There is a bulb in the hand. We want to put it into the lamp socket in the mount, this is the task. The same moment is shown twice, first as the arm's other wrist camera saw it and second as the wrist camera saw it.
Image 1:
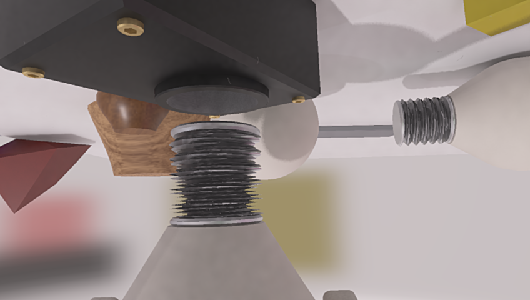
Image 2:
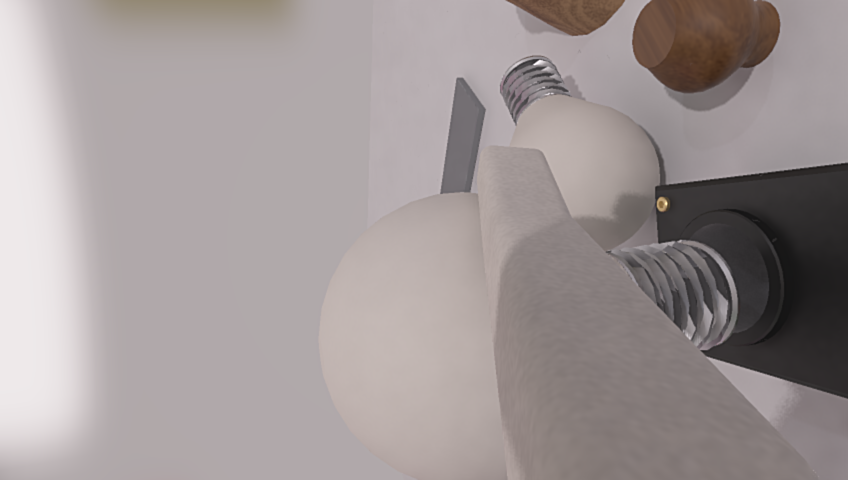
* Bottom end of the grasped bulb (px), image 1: (216, 130)
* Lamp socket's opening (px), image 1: (213, 103)
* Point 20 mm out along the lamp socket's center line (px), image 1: (214, 170)
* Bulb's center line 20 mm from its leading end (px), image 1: (217, 201)
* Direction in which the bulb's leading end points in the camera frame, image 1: [-0.03, -0.99, 0.15]
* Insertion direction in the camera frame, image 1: [-0.03, -0.99, 0.11]
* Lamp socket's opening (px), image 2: (720, 277)
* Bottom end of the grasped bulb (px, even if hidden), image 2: (697, 293)
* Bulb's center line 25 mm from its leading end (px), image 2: (606, 308)
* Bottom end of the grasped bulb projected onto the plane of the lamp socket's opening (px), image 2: (727, 289)
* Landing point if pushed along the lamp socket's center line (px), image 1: (215, 100)
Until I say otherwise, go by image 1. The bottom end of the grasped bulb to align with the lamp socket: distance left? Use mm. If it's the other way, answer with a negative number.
0.7
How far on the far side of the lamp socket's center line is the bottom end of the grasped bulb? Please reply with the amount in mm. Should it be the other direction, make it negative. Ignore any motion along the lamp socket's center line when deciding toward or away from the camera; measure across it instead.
-3.0
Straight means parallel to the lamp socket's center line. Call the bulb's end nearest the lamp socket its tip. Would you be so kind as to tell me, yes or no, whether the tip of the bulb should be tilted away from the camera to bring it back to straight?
No
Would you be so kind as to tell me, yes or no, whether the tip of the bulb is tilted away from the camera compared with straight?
Yes
